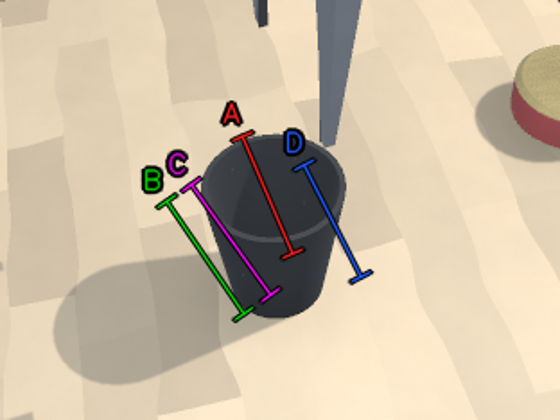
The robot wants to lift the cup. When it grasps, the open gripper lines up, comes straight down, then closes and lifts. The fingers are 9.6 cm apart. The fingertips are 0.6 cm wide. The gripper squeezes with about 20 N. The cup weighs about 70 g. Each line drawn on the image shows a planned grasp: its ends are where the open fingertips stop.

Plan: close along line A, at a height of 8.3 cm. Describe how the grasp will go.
It's held firmly, and lifts cleanly.
